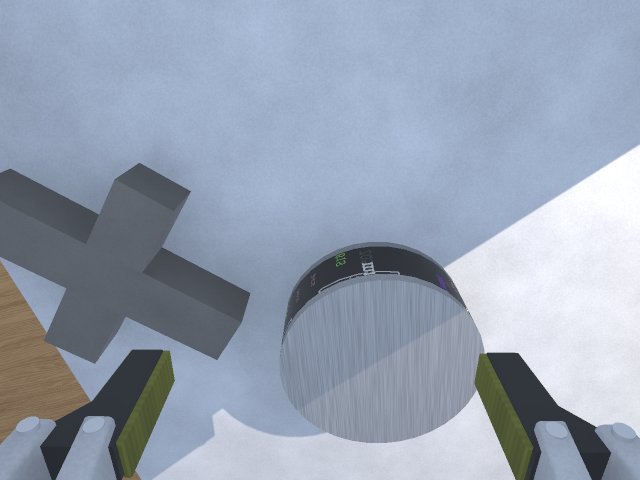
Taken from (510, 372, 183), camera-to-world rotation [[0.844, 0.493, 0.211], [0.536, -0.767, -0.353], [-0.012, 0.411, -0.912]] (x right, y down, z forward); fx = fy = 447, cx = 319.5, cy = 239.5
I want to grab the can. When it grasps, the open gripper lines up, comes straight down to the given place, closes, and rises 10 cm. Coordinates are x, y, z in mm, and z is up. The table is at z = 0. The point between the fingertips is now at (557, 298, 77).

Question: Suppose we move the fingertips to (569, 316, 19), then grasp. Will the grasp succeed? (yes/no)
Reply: no

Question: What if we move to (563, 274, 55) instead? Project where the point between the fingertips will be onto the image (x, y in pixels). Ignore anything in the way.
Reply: (302, 374)

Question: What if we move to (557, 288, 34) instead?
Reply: (311, 309)

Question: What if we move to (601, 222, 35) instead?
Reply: (315, 454)

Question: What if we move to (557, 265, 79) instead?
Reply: (269, 437)

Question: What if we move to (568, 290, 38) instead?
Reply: (338, 323)

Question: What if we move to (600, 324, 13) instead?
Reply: (442, 267)
